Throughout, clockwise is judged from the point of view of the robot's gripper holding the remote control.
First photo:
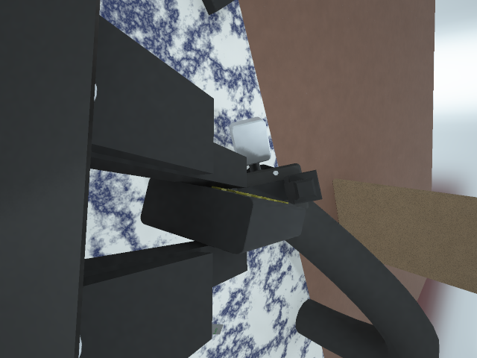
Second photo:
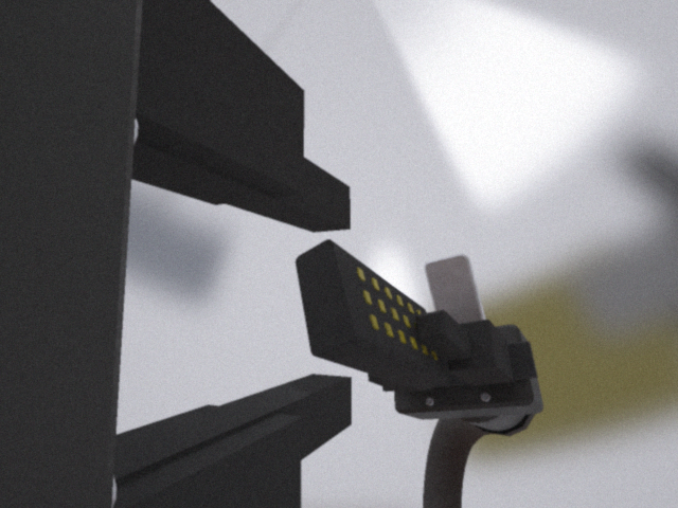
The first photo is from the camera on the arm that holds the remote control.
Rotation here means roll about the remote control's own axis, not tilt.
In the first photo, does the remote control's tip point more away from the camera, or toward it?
away

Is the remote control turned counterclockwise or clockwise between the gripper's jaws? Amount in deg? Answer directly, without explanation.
clockwise, 13 deg

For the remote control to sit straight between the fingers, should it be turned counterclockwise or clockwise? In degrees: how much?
counterclockwise, 13 deg
